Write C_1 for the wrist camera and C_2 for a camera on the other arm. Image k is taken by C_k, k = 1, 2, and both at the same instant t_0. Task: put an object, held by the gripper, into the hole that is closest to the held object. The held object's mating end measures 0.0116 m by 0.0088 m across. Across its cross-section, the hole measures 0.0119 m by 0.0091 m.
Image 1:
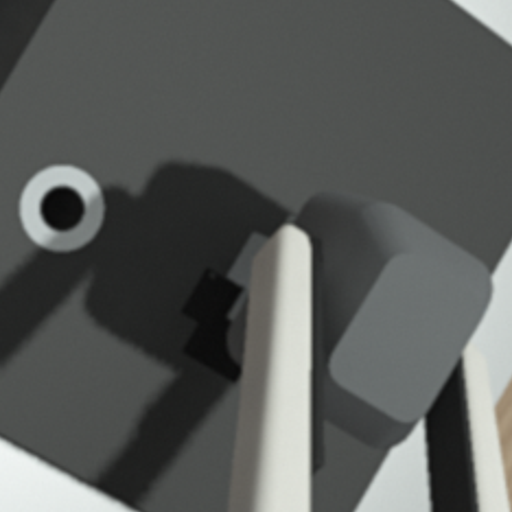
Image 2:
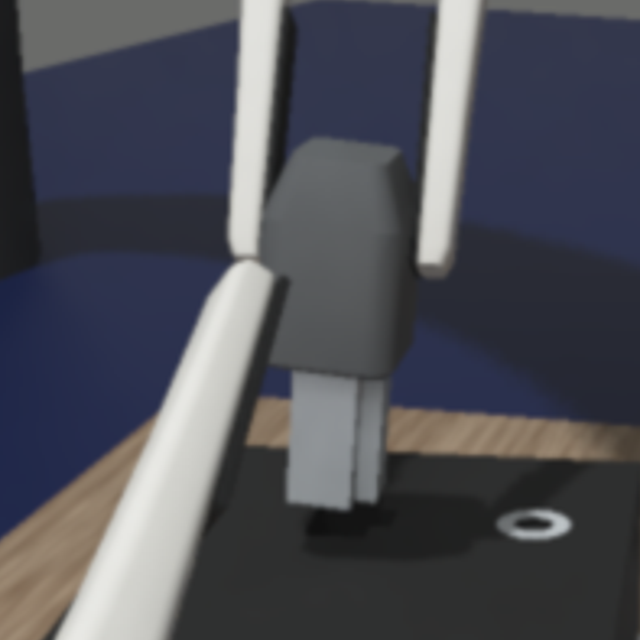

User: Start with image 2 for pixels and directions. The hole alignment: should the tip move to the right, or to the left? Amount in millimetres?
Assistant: 1.5 mm right

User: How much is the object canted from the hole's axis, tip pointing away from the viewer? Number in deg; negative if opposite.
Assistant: -1

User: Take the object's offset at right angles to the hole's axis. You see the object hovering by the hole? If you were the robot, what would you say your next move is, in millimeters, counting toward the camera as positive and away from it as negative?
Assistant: -4.8 mm

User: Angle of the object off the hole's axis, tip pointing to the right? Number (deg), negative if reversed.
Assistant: -6
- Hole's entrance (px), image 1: [238, 317]
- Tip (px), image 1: [285, 283]
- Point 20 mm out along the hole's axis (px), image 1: [314, 349]
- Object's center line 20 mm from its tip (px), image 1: [346, 311]
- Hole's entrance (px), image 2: [344, 516]
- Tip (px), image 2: [328, 490]
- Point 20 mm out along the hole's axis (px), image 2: [336, 341]
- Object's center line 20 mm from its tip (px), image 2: [339, 306]
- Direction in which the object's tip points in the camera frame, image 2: [-0.12, 0.91, 0.40]
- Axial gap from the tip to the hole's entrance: 5.0 mm
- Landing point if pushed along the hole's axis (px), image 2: [331, 532]
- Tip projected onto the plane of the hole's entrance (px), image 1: [267, 276]
